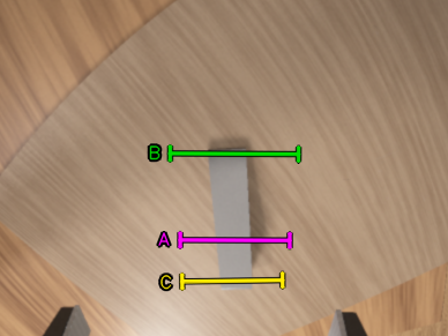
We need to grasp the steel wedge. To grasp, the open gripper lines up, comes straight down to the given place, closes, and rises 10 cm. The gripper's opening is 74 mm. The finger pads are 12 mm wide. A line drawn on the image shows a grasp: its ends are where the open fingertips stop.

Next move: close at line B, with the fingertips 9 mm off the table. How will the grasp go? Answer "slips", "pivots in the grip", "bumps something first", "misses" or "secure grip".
misses
